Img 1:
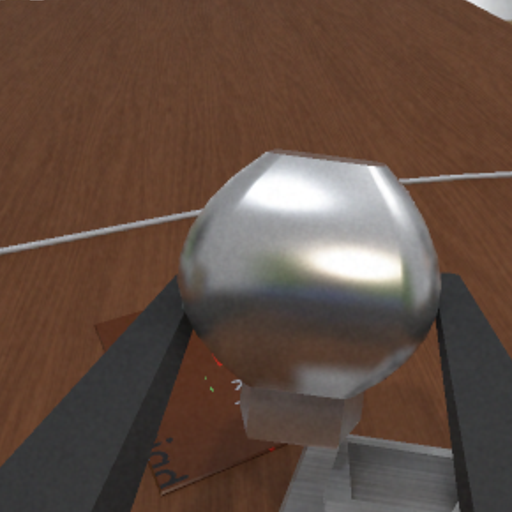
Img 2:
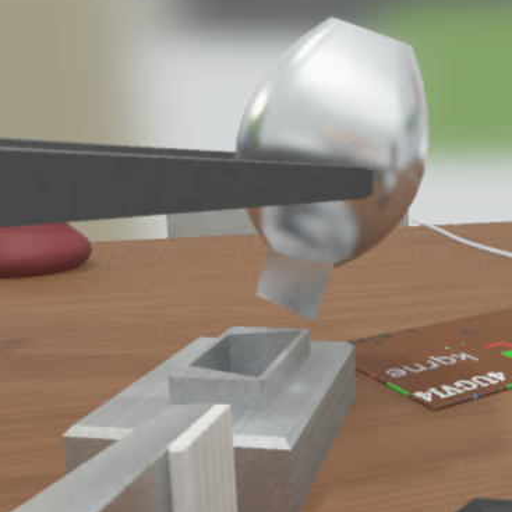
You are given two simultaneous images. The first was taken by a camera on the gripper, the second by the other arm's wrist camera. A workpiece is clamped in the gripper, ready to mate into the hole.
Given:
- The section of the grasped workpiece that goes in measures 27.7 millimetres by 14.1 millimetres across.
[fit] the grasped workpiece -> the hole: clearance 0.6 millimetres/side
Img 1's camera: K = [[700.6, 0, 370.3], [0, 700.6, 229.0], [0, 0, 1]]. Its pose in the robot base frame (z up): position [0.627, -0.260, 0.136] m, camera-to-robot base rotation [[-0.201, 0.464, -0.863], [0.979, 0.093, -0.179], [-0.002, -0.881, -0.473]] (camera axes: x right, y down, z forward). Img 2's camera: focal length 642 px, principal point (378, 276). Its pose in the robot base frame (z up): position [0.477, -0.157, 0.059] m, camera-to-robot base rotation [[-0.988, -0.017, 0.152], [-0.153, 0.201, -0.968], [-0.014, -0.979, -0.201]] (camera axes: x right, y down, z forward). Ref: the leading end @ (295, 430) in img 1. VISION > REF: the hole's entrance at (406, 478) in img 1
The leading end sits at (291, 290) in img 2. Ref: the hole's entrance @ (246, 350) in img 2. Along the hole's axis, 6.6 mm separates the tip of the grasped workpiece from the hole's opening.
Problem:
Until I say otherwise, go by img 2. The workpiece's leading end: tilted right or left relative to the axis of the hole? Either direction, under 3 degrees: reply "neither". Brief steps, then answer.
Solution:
Leading end at (291, 290)
50 mm back along its center line: (357, 78)
If it were straight, that would be at (282, 67)
The difference has a component of 71.7 px right
At about 4.66 px/mm, that's 71.7 / 4.66 = 15.4 mm
Its top leans asin(15.4 / 50) = 18° that way, so its leading end points left
So: Left
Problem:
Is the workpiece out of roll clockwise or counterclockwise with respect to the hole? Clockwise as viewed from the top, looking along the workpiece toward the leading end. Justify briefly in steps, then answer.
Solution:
Across its leading end, its midline runs from (264, 281) to (319, 298)
Matched to the hole, that would run from (265, 280) to (318, 300)
So it's rolled about 10° counterclockwise
So: Counterclockwise
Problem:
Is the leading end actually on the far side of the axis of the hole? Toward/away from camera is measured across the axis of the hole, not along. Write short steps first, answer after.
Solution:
Img 2: leading end at (291, 290), hole at (246, 350)
Img 1: leading end at (295, 430), hole at (406, 478)
Let g be the gap along the axis, d the offset away from img 2's camera, and s the offset to the right in img 2
s ≈ 10.3 mm
In img 2 it looks 13.0 mm out along the axis: 0.95 g + 0.3 d - 0.01 s = 13.0
In img 1 it looks -24.2 mm across the axis (right is positive): -0.98 d - 0.19 s = -24.2
Solving: g = 6.6 mm, d = 22.7 mm
So: Yes
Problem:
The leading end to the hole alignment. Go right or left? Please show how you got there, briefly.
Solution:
Leading end at (291, 290), hole at (246, 350)
Gap along the axis ≈ 6.6 mm
Pushed straight in, it lands at (292, 317)
Its miss has a component of 48.1 px right
Scale that way ≈ 4.66 px/mm
Offset = 48.1 / 4.66 = 10.3 mm
So: Left
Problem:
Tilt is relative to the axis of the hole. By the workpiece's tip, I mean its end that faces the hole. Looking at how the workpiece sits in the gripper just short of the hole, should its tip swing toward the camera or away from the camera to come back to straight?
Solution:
Its tip should swing 10° toward the camera.
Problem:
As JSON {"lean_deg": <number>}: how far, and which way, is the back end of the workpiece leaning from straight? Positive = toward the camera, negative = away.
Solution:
{"lean_deg": 10}
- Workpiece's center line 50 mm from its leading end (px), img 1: (322, 202)
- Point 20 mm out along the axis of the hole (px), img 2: (240, 251)
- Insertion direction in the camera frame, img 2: [0.01, 0.98, 0.20]
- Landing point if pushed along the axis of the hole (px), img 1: (297, 452)
